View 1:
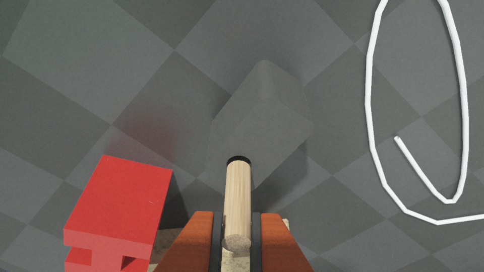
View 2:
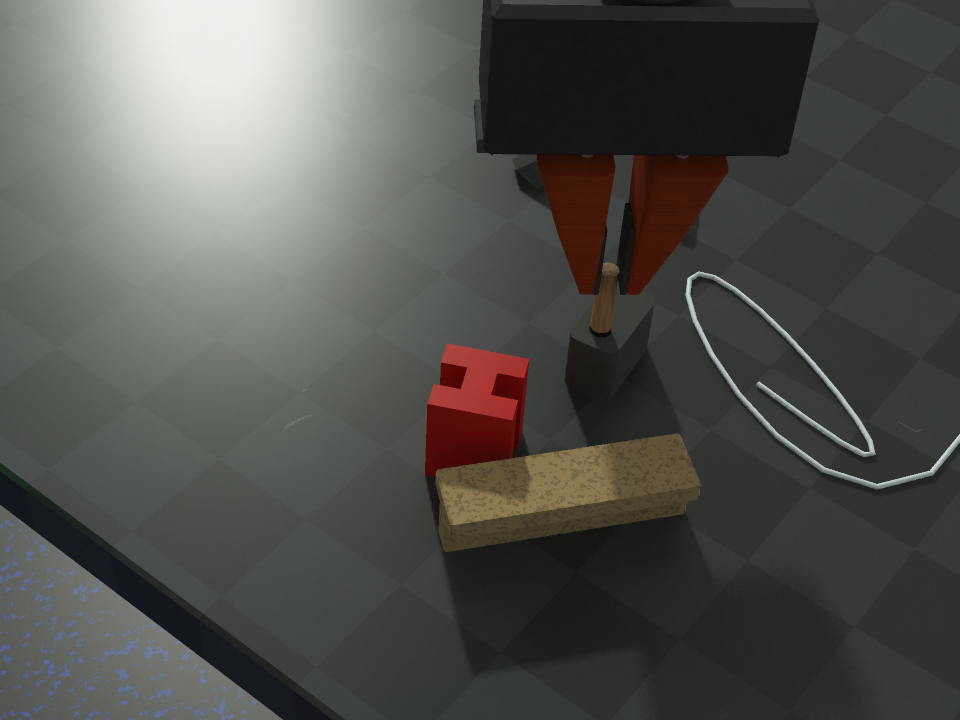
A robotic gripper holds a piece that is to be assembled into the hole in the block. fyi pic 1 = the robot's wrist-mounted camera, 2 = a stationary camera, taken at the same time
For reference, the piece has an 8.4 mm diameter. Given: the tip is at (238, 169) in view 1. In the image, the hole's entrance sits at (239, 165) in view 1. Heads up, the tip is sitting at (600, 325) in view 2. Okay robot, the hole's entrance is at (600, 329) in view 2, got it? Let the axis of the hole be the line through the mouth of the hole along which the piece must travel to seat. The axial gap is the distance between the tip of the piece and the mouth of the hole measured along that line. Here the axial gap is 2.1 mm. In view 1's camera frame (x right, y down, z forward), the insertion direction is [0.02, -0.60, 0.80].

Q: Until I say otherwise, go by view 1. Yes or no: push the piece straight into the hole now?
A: Yes. It's lined up and straight, so push it straight in.

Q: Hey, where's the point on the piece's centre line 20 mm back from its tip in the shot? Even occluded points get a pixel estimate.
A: (237, 213)

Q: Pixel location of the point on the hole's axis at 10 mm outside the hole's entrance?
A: (238, 185)

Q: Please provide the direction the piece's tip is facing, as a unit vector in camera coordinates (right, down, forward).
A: [0.02, -0.60, 0.80]

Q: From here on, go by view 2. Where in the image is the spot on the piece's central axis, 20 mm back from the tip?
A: (605, 290)

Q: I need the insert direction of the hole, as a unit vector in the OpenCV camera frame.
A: [-0.05, 0.69, 0.72]

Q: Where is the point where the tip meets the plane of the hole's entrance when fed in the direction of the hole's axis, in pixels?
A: (600, 329)

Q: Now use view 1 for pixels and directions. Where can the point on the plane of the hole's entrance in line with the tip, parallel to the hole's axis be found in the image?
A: (238, 165)
